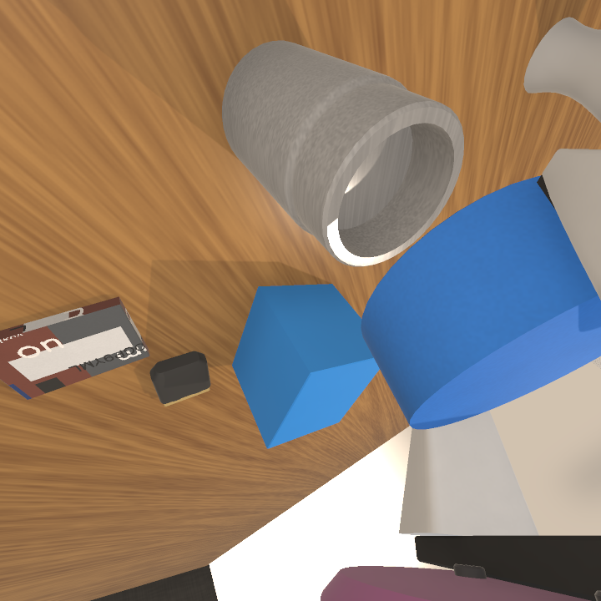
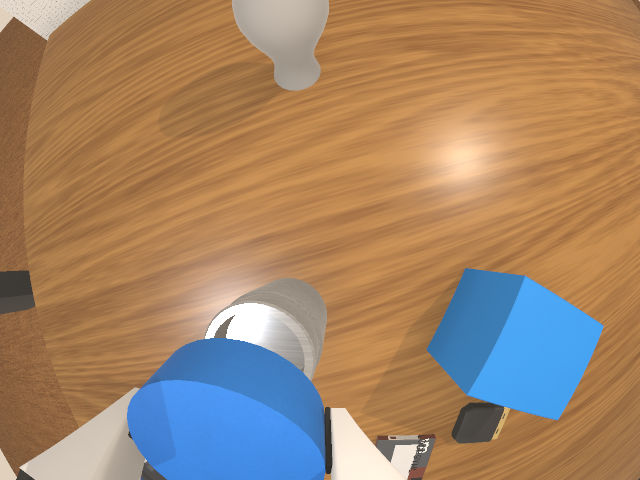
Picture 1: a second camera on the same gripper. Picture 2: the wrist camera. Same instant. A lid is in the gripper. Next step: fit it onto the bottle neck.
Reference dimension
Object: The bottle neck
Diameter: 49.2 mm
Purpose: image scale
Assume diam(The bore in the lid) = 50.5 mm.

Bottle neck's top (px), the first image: [397, 199]
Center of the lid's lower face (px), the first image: [468, 284]
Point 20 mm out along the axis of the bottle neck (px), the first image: [448, 236]
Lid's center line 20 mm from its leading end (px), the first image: [534, 359]
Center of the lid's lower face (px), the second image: [238, 411]
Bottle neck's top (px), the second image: [255, 358]
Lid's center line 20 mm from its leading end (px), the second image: [220, 457]
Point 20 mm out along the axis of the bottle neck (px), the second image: [240, 378]
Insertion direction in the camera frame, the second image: [0.06, 0.04, 1.00]
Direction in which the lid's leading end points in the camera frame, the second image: [0.01, -0.13, 0.99]
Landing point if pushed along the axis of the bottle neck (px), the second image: [263, 371]
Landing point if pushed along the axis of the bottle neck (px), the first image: [380, 214]

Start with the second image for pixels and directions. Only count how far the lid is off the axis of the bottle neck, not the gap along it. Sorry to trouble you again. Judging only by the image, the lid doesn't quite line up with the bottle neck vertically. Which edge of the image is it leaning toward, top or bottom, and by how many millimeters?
Bottom, 6 mm

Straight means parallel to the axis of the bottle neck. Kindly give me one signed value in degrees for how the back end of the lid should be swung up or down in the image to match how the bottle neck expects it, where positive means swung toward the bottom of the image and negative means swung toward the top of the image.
-9°

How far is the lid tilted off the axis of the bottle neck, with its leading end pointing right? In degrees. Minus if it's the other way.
-3

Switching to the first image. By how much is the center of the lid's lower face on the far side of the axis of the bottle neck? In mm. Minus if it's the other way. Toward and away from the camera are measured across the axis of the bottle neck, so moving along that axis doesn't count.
-2

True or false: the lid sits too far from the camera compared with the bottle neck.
False

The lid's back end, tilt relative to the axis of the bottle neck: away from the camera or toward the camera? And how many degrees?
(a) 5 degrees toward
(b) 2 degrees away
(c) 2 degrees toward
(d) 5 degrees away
a

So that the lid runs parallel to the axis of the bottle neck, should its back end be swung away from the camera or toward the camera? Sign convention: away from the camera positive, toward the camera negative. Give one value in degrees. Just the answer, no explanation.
5
